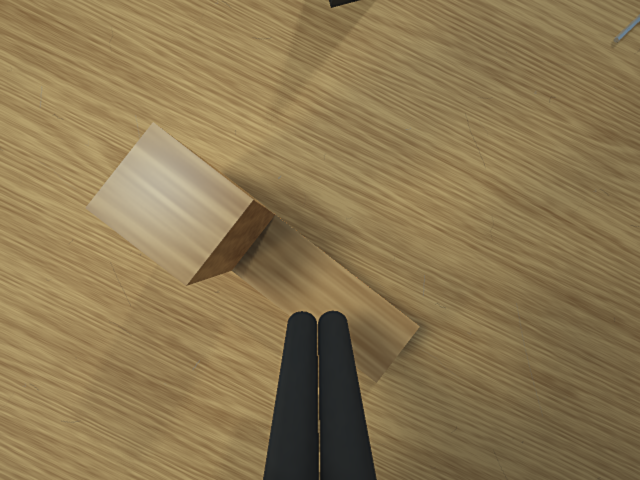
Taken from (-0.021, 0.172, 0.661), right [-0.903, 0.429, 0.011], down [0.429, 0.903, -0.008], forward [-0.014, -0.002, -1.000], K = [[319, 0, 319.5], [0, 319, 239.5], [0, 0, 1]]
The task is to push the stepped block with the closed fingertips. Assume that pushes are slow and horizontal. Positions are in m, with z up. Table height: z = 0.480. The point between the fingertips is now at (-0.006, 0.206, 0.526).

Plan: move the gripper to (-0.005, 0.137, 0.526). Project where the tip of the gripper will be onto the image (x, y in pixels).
(246, 184)

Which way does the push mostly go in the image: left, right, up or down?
up

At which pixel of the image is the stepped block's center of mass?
(252, 245)

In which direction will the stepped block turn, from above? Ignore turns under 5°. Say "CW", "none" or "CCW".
CCW

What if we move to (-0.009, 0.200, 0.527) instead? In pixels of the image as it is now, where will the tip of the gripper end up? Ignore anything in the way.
(319, 314)

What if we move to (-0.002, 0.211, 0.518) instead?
(315, 340)
